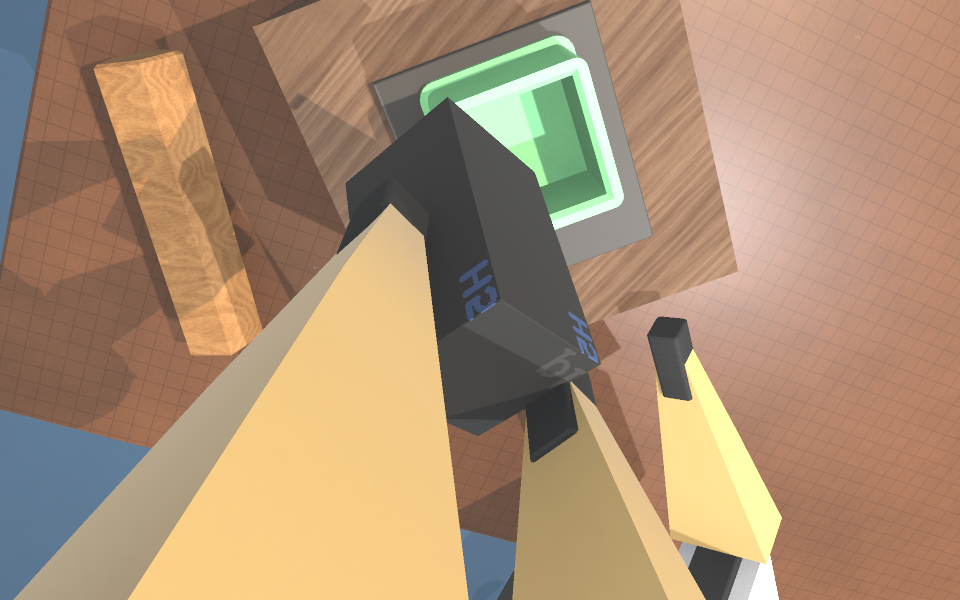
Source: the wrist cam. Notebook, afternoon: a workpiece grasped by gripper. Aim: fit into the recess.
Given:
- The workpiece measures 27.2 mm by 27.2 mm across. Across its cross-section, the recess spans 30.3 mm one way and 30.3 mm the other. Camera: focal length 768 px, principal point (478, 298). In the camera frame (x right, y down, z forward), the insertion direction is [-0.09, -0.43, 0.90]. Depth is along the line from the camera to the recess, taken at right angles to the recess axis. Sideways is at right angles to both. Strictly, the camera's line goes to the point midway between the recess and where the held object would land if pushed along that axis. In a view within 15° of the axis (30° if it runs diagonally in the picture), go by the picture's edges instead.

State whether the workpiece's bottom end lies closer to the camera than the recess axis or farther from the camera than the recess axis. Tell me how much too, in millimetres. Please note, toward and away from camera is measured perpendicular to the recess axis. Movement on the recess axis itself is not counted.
closer, 11.9 mm
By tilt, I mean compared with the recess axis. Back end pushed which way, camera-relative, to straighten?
Toward the camera.
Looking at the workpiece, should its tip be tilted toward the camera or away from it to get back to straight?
away
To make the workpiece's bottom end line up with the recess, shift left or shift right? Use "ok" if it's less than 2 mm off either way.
right
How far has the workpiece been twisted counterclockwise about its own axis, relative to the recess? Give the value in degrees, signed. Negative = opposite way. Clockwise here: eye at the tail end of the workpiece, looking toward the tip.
24
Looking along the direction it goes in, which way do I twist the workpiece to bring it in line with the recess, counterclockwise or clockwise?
Twist it 24° clockwise.
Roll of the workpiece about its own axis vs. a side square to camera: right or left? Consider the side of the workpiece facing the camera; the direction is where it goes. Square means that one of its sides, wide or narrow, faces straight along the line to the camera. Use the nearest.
left
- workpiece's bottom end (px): (442, 177)
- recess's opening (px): (530, 160)
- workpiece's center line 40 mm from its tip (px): (478, 334)
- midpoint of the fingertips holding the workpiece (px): (478, 298)
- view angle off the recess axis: 18°
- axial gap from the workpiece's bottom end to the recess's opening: 26.3 mm
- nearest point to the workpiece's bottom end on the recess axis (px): (550, 193)
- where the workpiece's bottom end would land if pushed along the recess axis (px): (436, 144)
